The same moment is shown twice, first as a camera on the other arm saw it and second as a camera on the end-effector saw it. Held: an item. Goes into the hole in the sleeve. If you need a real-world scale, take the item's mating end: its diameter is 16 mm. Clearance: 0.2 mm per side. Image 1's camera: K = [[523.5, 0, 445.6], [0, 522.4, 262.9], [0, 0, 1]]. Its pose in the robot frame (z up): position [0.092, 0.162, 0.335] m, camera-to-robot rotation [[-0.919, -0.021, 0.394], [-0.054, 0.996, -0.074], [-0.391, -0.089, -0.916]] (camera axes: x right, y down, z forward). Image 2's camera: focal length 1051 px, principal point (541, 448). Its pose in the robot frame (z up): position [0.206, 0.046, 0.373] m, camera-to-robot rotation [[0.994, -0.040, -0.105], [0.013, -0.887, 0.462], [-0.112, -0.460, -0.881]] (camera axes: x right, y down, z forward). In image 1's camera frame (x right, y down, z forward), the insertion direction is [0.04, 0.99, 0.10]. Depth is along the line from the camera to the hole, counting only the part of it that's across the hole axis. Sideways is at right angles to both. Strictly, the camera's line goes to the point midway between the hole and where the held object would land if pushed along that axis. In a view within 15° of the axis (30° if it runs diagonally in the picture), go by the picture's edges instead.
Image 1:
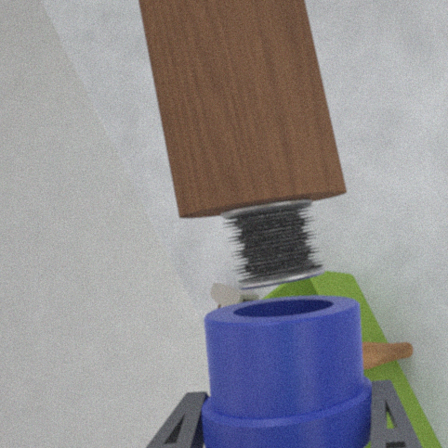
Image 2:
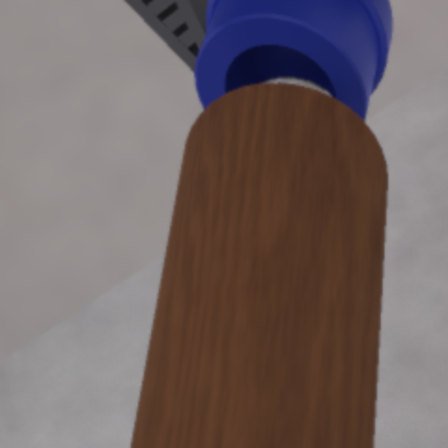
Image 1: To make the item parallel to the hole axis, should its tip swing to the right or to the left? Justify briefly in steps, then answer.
Tip at (282, 280)
30 mm back along its center line: (247, 109)
If it were straight, that would be at (270, 106)
The difference has a component of 23.1 px to the left
At about 6.21 px/mm, that's 23.1 / 6.21 = 3.7 mm
Its rear end leans asin(3.7 / 30) = 7° that way, so its tip points to the right
Answer: Left

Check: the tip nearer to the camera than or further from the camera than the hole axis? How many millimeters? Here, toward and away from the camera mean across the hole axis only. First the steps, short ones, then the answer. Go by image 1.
Image 1: tip at (282, 280), hole at (284, 307)
Image 2: tip at (293, 124), hole at (281, 95)
Let g be the gap along the axis, d the offset away from image 1's camera, and s the offset to the right in image 1
s ≈ 0.0 mm
In image 1 it looks 4.7 mm out along the axis: 0.99 g + 0.16 d = 4.7
In image 2 it looks 2.8 mm across the axis (right is positive): 0.95 d - 0.31 s = 2.8
Solving: g = 4.3 mm, d = 2.9 mm
Answer: 2.9 mm further

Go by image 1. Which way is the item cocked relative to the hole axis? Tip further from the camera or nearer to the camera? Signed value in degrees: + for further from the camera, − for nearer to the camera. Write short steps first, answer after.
If it were straight, the item would be seen about 83° from end-on
It's seen about 86° from end-on
Its rear end leans 86 - 83 = 3° further from the camera, so its tip points nearer to the camera
Answer: -3
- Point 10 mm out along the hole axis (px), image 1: (280, 249)
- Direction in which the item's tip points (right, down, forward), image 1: [0.17, 0.98, 0.10]
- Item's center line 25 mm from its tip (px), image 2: (282, 224)
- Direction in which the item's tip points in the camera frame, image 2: [-0.10, -0.73, 0.67]
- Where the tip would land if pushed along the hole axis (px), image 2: (298, 107)
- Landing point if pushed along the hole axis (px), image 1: (284, 304)

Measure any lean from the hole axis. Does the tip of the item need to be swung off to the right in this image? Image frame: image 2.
Yes.

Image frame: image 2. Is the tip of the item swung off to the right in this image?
No.
